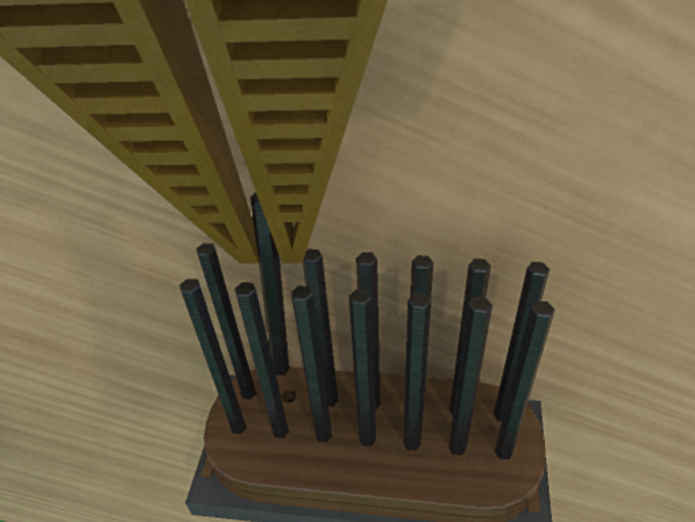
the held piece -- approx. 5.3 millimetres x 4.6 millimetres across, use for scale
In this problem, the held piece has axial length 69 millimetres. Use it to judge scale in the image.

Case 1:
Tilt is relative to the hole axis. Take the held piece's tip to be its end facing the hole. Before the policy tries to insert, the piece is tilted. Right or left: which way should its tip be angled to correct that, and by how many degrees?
Right, 3 degrees

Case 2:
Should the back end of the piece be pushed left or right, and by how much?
Left, 3°

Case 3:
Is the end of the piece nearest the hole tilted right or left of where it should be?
left

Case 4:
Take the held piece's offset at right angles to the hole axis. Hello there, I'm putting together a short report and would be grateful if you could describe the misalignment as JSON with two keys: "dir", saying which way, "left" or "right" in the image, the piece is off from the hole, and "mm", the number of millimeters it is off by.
{"dir": "left", "mm": 1}

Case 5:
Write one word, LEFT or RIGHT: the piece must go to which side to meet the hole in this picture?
RIGHT

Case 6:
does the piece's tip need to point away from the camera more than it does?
no

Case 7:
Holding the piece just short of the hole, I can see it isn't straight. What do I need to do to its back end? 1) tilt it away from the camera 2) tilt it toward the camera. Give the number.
1

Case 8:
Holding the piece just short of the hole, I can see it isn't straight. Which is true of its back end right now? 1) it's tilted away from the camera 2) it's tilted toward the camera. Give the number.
2
